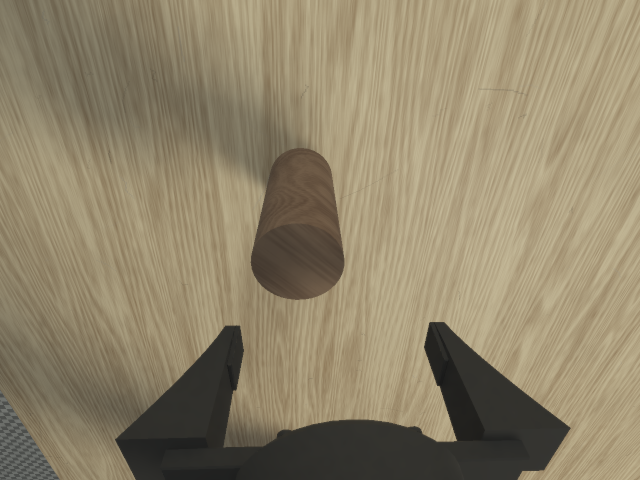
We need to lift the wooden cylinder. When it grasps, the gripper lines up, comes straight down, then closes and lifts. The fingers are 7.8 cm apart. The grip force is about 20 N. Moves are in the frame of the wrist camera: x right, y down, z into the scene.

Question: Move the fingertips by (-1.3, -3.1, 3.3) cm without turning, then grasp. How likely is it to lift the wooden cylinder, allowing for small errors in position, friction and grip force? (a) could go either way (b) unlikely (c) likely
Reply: a
